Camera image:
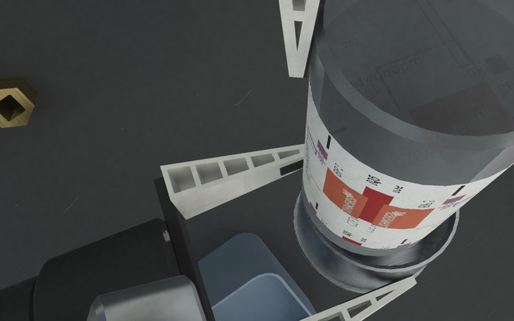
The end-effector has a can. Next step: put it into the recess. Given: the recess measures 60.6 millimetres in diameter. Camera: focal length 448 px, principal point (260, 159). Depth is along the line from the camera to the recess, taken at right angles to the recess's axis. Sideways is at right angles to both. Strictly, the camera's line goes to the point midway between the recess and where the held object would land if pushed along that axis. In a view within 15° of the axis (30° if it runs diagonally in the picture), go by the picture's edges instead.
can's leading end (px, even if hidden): (369, 189)
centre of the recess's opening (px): (380, 194)
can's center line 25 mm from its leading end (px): (380, 167)
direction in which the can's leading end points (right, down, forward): [0.06, 0.39, 0.92]
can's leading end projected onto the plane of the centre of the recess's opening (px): (368, 192)

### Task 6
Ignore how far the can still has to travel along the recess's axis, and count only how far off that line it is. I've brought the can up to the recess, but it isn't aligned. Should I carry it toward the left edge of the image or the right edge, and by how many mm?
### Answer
The right edge, 4.8 mm

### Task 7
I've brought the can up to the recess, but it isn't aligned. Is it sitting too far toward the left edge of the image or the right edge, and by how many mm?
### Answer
The left edge, 4.8 mm

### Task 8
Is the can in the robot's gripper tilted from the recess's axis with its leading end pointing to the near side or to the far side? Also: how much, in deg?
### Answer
6° to the far side

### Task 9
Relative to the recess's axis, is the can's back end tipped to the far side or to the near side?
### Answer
near side

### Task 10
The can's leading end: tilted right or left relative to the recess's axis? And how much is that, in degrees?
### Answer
0°
